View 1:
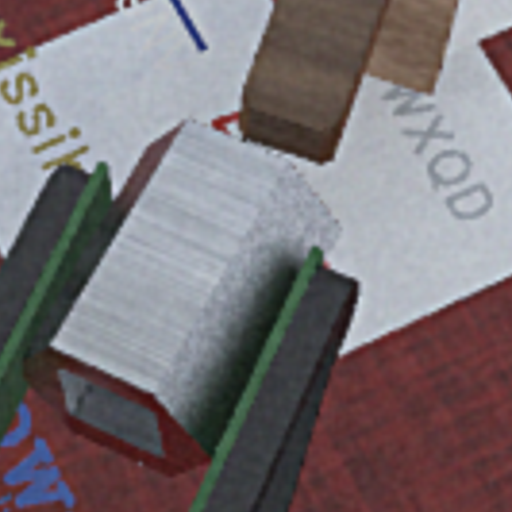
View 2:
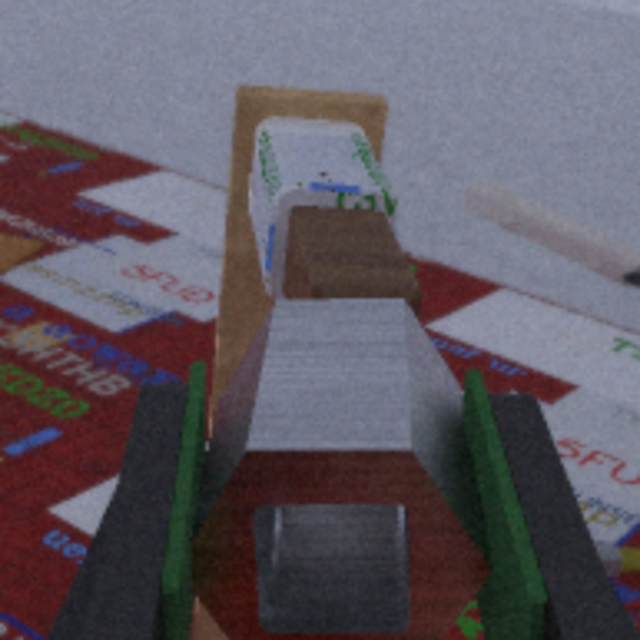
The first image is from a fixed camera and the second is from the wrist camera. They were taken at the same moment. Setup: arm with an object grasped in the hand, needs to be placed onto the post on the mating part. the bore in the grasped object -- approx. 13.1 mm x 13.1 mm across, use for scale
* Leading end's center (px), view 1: (244, 185)
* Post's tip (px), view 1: (284, 136)
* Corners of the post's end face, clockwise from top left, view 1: (246, 103), (328, 130), (321, 167), (241, 141)
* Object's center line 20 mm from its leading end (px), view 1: (168, 315)
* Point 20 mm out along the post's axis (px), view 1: (232, 276)
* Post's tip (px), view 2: (363, 343)
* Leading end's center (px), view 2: (342, 398)
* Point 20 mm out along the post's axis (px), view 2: (392, 428)
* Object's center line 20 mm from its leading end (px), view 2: (337, 488)
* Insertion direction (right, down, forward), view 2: [-0.07, -0.45, 0.89]
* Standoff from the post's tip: 6.2 mm
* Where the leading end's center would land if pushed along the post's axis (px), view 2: (335, 372)
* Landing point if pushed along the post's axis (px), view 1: (260, 142)

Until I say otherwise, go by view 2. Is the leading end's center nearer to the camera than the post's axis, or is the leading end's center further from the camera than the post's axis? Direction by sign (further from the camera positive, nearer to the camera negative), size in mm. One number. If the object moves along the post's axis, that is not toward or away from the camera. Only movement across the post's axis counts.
2.6

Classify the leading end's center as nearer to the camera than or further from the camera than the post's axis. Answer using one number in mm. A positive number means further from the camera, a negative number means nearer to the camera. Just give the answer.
2.6

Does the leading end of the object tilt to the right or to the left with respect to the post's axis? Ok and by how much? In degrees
8° right

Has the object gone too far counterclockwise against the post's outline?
Yes

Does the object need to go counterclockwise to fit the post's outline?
No

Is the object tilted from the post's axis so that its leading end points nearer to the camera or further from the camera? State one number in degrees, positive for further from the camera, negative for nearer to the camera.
4

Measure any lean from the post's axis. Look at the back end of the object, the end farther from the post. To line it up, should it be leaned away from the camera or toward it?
Away

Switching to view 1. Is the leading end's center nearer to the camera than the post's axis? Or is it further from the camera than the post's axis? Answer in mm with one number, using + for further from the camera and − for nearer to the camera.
4.2

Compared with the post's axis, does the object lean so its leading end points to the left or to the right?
Right

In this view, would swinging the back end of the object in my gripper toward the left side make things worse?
Yes
